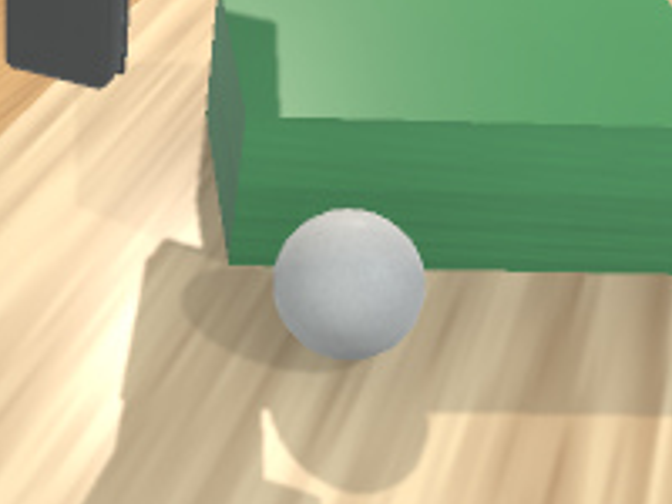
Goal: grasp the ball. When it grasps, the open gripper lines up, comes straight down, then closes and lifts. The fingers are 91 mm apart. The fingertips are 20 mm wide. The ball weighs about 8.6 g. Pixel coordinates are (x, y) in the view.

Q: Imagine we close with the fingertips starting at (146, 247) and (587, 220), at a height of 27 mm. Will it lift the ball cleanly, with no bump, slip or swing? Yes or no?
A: No
